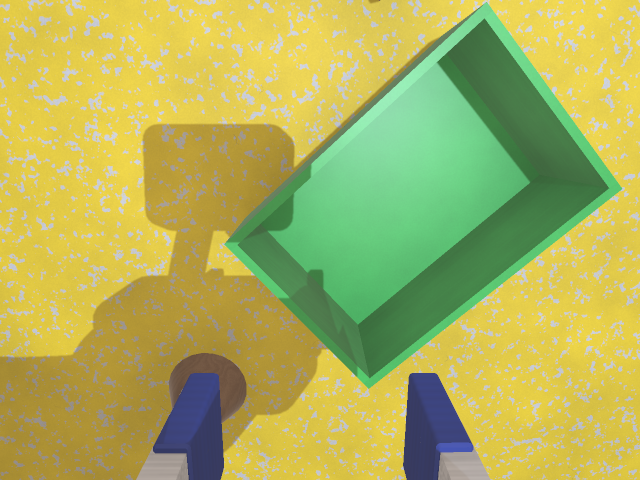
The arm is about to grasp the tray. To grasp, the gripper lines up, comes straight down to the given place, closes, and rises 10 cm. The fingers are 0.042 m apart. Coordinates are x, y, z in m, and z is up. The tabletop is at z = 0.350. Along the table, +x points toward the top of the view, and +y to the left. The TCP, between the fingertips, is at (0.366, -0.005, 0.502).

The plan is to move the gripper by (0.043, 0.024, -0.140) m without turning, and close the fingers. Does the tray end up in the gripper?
No.
